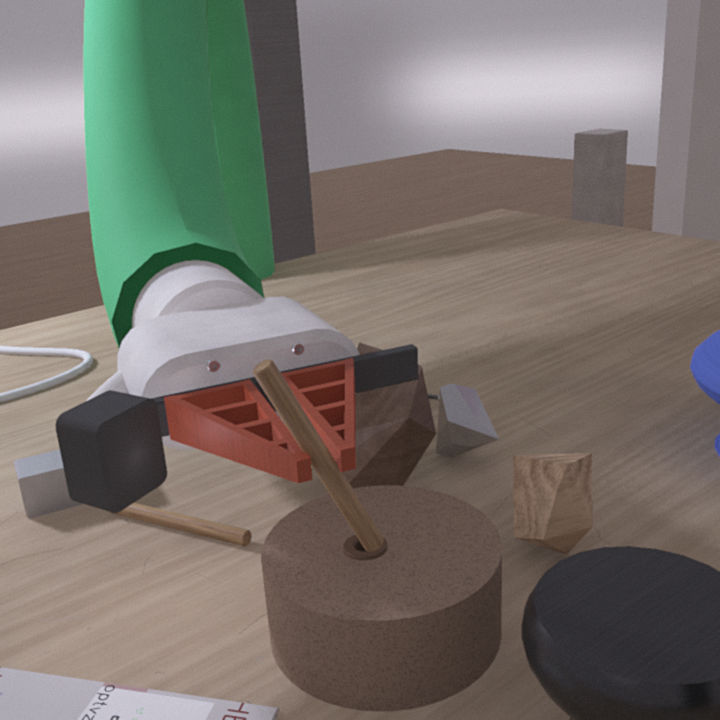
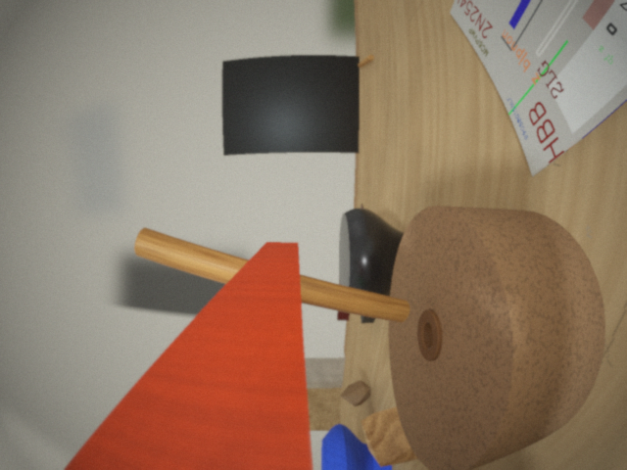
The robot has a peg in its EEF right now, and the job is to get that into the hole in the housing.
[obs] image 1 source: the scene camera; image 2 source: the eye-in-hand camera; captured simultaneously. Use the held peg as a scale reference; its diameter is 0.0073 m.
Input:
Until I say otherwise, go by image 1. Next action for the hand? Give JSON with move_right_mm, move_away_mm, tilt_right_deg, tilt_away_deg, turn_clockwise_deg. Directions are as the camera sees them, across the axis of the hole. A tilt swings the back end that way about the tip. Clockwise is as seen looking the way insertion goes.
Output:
{"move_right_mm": -3.4, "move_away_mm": 9.1, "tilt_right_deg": 24, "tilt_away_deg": 6, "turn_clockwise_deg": 0}
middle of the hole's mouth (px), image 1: (365, 544)
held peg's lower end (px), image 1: (374, 544)
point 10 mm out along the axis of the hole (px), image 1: (363, 520)
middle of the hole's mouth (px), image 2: (426, 335)
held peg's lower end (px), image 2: (403, 311)
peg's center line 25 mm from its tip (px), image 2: (334, 296)
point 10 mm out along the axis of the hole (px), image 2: (395, 338)
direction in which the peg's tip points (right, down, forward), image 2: [0.91, 0.29, 0.29]
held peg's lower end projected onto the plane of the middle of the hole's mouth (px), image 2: (419, 310)
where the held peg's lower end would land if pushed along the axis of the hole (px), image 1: (375, 558)
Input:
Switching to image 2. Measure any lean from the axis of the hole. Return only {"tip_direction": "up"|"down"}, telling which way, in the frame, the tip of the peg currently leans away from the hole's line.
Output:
{"tip_direction": "down"}
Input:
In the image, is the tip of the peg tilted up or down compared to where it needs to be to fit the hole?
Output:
down
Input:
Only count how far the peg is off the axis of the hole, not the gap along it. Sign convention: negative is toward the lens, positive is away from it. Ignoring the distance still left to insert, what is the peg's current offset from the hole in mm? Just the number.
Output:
5.2
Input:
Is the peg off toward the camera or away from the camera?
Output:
away from the camera
